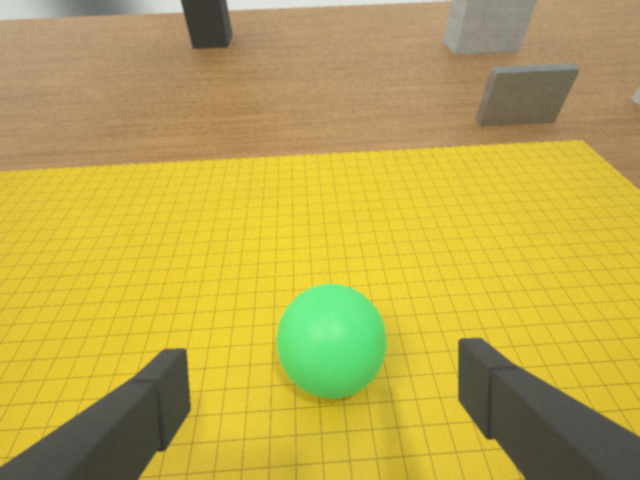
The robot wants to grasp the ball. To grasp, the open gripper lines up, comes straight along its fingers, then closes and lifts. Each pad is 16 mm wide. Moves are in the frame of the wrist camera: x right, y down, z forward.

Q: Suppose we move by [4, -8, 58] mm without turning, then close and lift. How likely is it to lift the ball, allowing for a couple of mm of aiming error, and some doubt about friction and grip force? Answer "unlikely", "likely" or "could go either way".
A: could go either way

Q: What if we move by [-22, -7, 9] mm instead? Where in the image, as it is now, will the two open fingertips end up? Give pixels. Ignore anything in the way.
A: [130, 344] and [375, 335]

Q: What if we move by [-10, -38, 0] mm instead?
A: [155, 248] and [422, 238]

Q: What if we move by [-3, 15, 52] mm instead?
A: [227, 368] and [404, 361]

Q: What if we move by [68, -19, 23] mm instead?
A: [405, 300] and [623, 292]

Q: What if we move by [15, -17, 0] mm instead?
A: [242, 321] and [509, 312]

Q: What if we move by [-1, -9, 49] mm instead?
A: [229, 313] and [409, 307]

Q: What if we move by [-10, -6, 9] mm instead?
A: [168, 349] and [413, 341]
